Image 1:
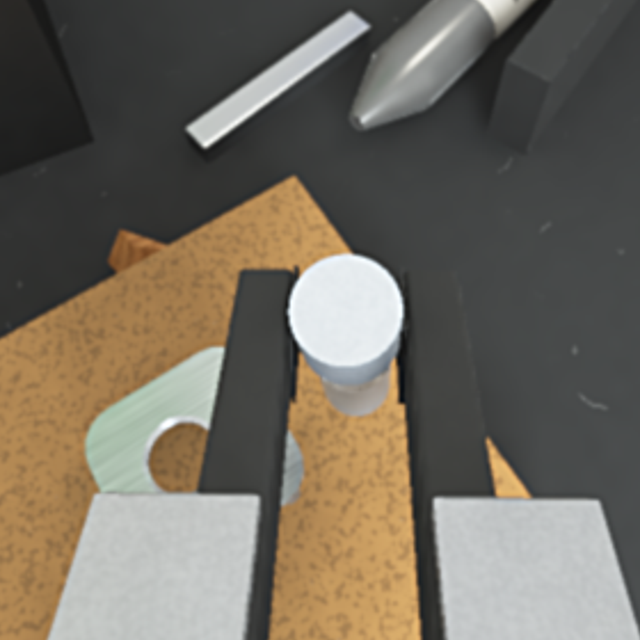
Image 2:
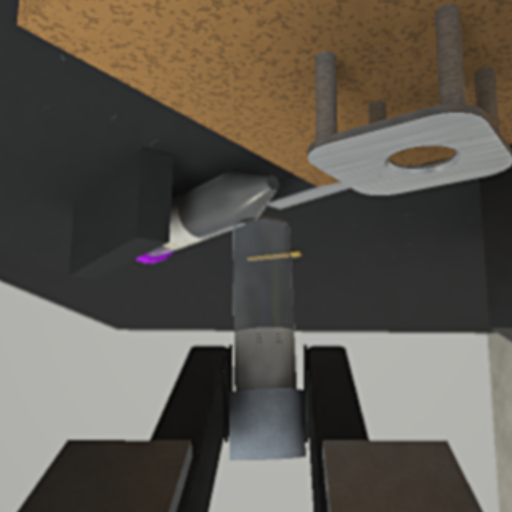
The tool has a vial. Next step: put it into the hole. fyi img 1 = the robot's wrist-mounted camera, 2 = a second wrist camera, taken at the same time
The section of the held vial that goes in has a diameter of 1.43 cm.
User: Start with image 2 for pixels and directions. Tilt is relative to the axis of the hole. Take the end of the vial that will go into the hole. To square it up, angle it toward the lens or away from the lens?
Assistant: Toward the lens

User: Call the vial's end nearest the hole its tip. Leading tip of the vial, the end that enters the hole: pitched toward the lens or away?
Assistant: Away

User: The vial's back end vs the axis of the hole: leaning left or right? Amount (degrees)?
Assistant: 3° right

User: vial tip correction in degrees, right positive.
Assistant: 3

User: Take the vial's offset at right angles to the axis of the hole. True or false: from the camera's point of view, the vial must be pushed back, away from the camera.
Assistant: False

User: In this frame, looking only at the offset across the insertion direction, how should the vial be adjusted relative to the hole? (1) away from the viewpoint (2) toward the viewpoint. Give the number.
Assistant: 2
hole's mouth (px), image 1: (182, 456)
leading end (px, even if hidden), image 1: (356, 382)
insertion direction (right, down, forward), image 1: [0.00, 0.56, 0.83]
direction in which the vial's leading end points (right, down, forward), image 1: [0.05, 0.48, 0.88]
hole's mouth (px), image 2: (422, 160)
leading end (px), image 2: (261, 226)
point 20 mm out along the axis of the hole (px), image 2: (426, 245)
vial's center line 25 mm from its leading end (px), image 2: (264, 324)
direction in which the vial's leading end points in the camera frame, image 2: [-0.04, -0.96, 0.28]
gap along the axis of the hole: 12 mm
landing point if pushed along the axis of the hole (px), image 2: (261, 180)
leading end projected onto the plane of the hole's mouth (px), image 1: (355, 397)

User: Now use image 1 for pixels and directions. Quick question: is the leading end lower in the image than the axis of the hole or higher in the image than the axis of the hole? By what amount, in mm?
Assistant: 12 mm higher

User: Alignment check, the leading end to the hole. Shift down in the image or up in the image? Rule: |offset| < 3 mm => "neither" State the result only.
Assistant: down

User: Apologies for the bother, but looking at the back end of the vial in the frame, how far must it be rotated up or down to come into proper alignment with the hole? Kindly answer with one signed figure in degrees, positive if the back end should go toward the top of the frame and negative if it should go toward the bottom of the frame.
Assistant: +6°

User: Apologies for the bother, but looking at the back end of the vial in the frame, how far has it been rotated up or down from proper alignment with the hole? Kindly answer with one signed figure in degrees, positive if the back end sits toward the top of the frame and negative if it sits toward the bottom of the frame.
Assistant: -6°
